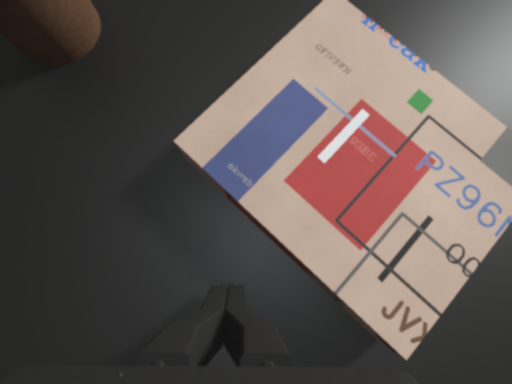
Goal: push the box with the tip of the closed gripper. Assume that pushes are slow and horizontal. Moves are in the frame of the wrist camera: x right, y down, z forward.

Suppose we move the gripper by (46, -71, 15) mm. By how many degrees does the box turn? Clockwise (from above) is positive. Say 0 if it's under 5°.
12

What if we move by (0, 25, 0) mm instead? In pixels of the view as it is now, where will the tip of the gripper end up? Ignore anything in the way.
(228, 346)

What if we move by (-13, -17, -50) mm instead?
(182, 301)
